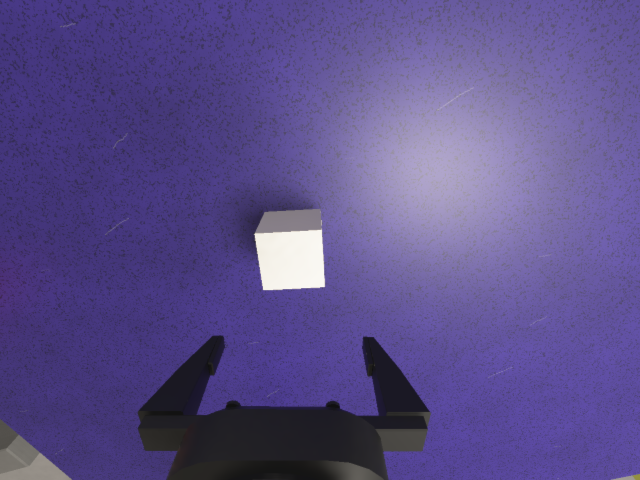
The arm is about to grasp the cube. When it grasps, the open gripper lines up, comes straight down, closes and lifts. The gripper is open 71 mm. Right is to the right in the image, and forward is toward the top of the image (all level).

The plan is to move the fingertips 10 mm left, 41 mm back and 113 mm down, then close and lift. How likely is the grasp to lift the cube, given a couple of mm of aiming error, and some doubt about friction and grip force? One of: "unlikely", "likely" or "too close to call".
unlikely

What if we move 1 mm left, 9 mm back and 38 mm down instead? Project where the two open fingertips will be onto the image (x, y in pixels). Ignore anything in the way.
[240, 310] and [352, 311]

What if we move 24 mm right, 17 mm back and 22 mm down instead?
[278, 335] and [395, 336]

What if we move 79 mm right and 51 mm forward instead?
[386, 250] and [543, 252]

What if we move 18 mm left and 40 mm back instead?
[201, 395] and [326, 396]

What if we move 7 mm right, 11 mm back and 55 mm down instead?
[258, 297] and [360, 298]

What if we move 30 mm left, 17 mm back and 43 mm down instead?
[200, 315] and [307, 316]
